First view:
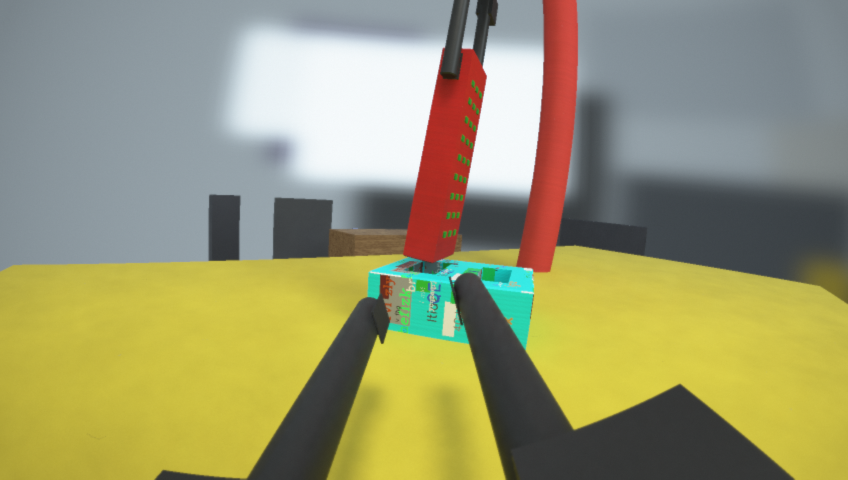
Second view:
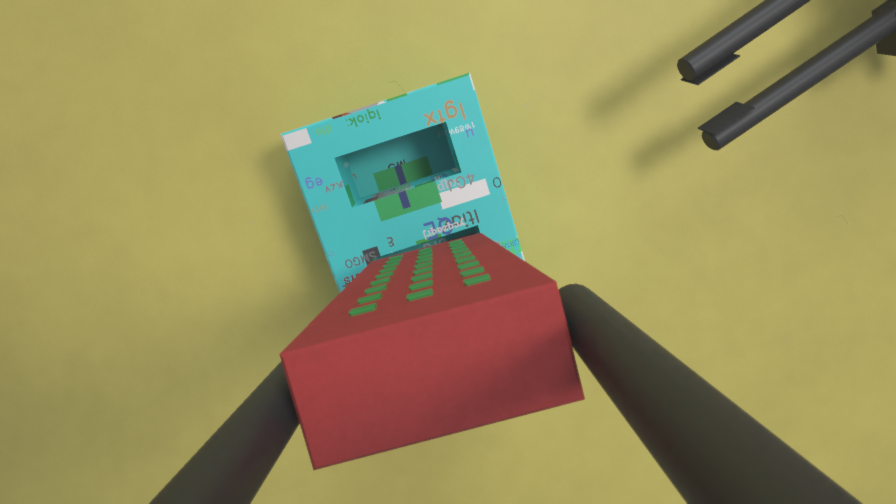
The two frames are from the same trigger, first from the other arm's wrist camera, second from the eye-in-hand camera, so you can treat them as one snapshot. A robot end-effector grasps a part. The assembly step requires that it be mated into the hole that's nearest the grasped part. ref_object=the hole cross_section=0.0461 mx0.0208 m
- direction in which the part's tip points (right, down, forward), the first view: [-0.18, 0.97, 0.15]
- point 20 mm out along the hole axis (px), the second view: (433, 278)
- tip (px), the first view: (430, 255)
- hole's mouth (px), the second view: (431, 265)
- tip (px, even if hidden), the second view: (432, 270)
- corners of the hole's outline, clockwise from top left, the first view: (402, 270), (424, 260), (452, 263), (435, 274)
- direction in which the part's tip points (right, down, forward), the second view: [-0.02, -0.08, 1.00]

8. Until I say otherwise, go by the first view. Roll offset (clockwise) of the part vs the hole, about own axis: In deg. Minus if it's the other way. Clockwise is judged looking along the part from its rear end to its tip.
3
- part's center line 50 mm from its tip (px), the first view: (444, 180)
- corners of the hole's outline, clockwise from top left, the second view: (370, 259), (477, 225), (492, 271), (386, 305)
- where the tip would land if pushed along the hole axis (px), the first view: (429, 266)

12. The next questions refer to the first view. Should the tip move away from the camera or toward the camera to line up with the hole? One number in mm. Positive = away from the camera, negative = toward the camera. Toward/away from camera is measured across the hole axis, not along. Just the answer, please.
0.0
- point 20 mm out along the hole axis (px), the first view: (431, 236)
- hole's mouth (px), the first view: (429, 266)
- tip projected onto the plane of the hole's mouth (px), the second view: (432, 266)

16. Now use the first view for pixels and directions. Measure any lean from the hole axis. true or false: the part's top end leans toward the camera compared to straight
true
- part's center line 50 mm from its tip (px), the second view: (432, 291)

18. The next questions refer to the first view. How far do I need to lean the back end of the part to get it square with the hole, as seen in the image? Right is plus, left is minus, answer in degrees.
-7°

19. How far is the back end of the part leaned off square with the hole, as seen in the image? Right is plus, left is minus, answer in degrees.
7°
